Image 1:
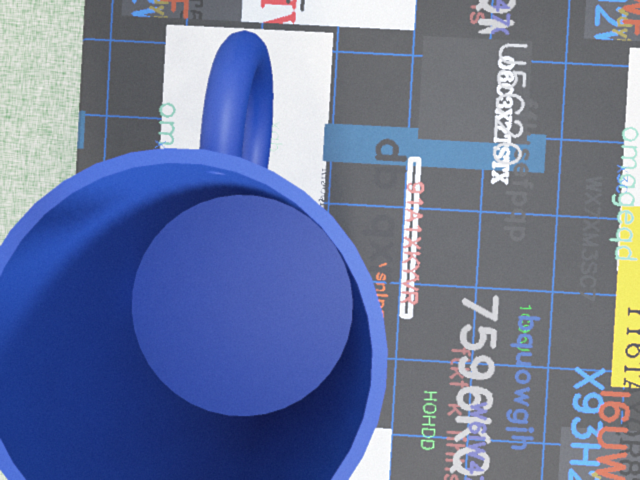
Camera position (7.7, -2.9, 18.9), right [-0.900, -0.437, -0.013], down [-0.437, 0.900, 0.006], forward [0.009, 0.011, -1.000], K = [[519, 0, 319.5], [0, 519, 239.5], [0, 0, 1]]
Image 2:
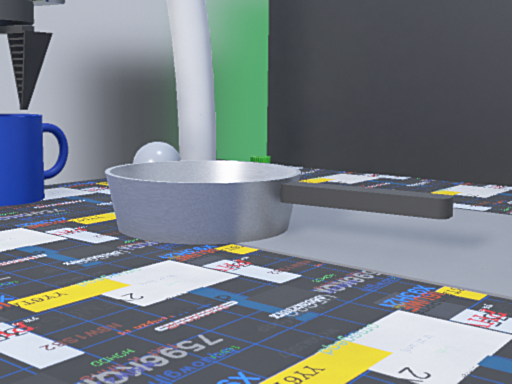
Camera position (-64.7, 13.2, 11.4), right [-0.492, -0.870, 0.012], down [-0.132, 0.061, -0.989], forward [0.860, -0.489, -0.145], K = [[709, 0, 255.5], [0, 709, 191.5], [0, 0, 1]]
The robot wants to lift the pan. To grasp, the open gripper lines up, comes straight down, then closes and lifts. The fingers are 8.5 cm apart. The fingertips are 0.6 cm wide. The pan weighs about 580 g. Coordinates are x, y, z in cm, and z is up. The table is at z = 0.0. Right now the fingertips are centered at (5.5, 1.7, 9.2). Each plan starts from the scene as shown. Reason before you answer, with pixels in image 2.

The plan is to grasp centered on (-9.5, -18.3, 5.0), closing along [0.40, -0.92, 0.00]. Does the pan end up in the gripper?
Open fingertips: (228, 163) and (284, 156)
Their height above the table: 5.0 cm
Way in: clear.
Between the pads: nothing. They close 0.6 cm short of it.
Answer: No

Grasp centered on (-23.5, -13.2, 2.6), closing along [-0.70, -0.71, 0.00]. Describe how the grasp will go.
Open fingertips: (234, 212) and (353, 219)
Their height above the table: 2.6 cm
Way in: a finger hits the pan at (229, 182).
Answer: A finger hits the pan on the way in.
